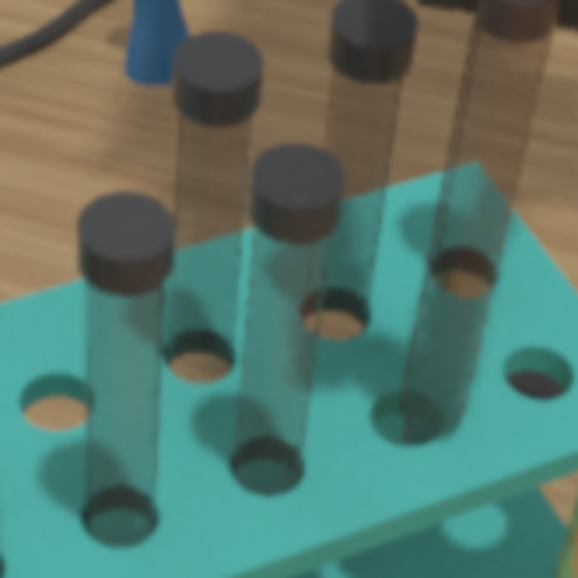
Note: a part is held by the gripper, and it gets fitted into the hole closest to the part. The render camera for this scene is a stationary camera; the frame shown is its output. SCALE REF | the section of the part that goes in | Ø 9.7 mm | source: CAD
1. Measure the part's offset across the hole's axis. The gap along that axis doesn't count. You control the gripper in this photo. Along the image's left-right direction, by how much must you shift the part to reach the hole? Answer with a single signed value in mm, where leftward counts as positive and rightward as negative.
+3.3 mm
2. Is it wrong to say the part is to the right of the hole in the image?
No
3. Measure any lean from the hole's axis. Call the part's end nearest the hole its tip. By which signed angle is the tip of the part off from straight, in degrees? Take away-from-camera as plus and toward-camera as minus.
+2.1°
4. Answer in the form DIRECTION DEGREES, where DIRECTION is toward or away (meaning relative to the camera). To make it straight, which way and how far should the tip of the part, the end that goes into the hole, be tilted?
toward 2.1
